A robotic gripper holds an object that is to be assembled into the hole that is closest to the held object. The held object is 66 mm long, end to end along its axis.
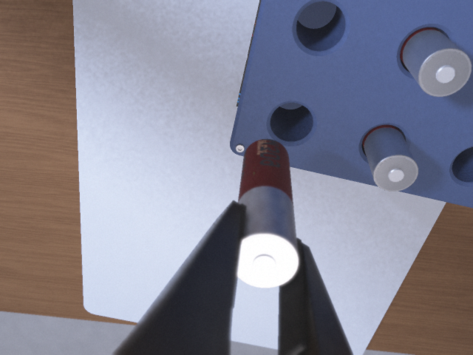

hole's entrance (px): [291, 124]
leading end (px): [266, 159]
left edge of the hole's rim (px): [270, 124]
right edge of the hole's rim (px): [313, 124]
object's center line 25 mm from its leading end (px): [265, 189]
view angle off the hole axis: 26 degrees
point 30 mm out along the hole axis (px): [292, 156]
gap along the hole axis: 34.3 mm
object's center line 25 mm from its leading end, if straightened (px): [263, 195]
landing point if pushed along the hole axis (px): [268, 122]

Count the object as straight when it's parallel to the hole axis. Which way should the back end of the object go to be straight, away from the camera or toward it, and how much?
Away from the camera, 5 degrees.

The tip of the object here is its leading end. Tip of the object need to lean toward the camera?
Yes

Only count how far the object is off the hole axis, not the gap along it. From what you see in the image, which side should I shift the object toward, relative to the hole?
The right

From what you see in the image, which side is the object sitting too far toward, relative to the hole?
The left

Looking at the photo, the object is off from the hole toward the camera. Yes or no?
Yes

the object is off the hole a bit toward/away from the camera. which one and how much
toward, 0.8 mm
